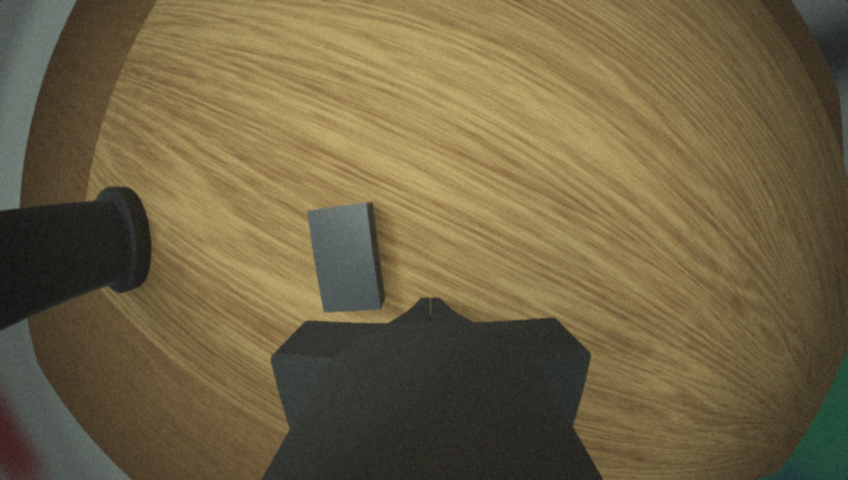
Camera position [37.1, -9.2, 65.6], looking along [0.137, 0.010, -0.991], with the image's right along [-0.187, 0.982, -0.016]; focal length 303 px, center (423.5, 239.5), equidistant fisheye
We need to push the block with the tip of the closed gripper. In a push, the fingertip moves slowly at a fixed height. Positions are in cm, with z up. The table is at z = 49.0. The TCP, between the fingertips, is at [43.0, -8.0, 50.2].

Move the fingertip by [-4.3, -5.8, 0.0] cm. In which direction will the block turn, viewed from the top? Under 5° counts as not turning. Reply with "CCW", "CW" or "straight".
CCW

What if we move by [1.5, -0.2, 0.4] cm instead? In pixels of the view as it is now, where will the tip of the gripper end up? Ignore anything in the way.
[421, 338]

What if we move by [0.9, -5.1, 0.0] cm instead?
[337, 308]

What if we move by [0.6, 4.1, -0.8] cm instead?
[497, 327]

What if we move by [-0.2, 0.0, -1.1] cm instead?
[431, 301]

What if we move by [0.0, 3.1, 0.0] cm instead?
[484, 321]
